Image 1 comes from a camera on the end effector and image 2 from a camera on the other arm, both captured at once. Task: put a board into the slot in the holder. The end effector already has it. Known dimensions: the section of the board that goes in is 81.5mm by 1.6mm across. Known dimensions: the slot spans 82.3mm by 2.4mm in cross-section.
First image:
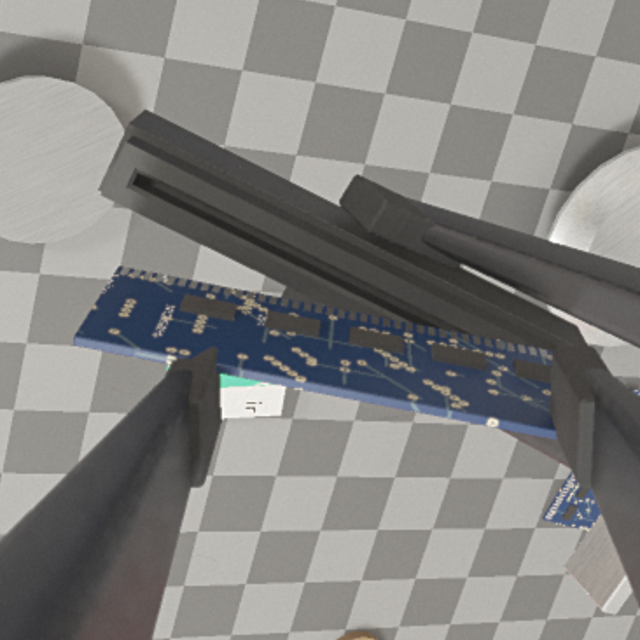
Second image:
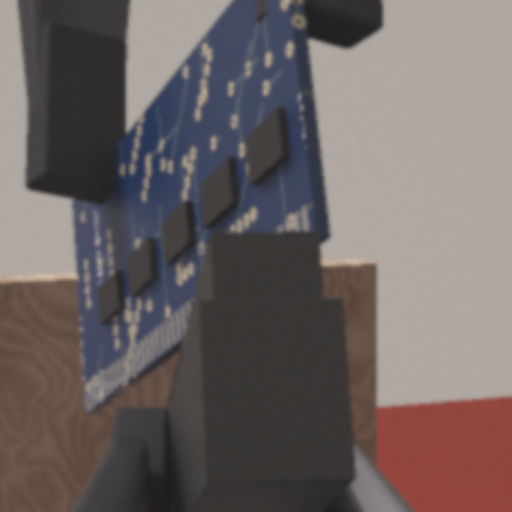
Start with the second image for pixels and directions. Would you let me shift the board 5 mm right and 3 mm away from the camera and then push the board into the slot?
No. Swing the board's rear end 2° right, pivoting on its leading end. Twist it 16° clockwise, as seen from its rear end. Then make that move, and slide it straight in.
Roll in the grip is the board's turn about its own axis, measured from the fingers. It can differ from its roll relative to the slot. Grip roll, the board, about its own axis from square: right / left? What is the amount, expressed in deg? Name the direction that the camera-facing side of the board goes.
Left, 12°
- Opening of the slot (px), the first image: (348, 285)
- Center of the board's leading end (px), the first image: (347, 314)
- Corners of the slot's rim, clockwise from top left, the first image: (143, 176), (552, 378), (545, 389), (137, 188)
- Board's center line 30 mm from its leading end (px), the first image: (343, 385)
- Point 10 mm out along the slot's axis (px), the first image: (348, 302)
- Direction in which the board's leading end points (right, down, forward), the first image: [0.03, -0.30, 0.95]
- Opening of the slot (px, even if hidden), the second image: (221, 350)
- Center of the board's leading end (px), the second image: (183, 344)
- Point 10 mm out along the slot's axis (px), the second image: (217, 273)
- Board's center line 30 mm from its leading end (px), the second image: (164, 116)
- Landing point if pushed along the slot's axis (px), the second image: (184, 346)
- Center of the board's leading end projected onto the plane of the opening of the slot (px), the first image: (347, 314)
